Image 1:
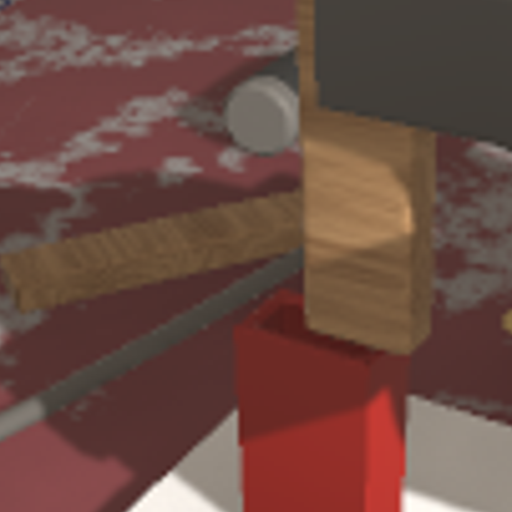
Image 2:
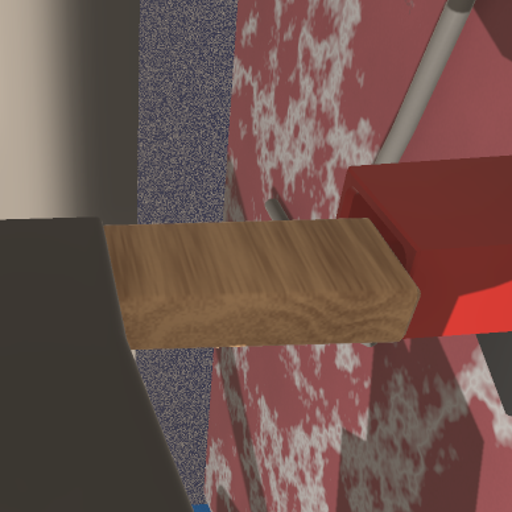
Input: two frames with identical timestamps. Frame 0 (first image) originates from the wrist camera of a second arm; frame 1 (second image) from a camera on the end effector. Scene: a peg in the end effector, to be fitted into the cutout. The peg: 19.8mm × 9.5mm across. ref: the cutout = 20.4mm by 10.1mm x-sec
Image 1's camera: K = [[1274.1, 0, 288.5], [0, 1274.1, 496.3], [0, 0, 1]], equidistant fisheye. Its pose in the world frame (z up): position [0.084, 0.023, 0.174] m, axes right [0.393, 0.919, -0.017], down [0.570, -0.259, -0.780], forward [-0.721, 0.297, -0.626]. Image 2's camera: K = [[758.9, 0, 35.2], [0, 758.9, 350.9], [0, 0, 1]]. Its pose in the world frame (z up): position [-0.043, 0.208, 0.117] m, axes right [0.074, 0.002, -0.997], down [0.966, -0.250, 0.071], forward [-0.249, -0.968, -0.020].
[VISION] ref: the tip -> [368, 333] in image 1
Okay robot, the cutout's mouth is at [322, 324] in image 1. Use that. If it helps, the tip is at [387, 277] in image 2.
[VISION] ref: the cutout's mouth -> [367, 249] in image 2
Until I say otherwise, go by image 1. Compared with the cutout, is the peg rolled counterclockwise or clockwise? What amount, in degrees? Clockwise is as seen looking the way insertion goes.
clockwise, 1.3°

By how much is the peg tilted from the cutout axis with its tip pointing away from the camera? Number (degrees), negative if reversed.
-2.2

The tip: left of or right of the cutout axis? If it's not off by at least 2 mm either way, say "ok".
right

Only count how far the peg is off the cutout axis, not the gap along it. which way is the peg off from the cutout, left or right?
right

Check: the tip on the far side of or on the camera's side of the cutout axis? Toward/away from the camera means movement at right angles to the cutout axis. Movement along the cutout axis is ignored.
camera's side

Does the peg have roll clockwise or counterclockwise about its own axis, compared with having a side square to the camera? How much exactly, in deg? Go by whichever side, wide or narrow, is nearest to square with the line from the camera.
clockwise, 28.9°

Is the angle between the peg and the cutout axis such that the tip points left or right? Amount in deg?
right, 1.0°

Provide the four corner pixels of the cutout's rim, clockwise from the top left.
[255, 322], [285, 296], [390, 326], [362, 354]

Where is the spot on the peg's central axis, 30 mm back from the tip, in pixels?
[367, 164]

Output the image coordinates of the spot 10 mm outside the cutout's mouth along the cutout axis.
[322, 272]

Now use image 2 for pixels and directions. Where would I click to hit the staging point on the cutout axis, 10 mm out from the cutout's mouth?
[303, 253]

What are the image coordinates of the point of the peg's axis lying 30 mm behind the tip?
[181, 283]

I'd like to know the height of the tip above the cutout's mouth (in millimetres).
0.5 mm

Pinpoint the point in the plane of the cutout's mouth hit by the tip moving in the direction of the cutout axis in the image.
[391, 277]

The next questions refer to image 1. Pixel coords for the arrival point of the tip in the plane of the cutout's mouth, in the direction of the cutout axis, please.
[368, 336]

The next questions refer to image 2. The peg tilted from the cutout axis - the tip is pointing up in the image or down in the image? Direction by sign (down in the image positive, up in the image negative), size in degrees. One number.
2.3

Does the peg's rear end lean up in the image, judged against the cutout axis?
yes
